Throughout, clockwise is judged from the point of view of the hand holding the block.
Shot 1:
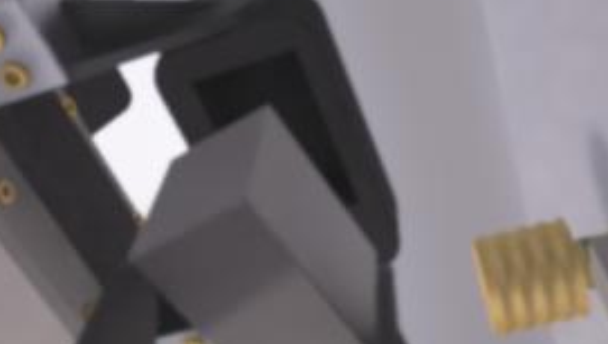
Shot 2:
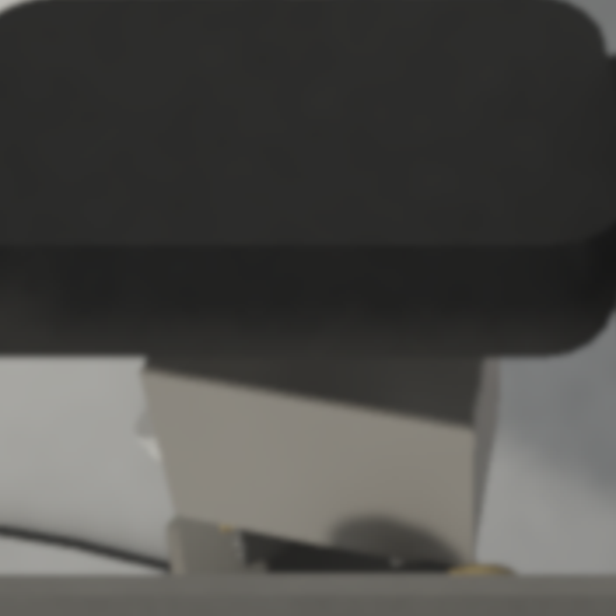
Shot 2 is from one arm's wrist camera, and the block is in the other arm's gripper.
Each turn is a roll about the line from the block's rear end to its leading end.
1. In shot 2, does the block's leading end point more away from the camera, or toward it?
Toward
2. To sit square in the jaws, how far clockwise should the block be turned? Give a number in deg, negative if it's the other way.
32
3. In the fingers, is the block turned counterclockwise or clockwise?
Counterclockwise
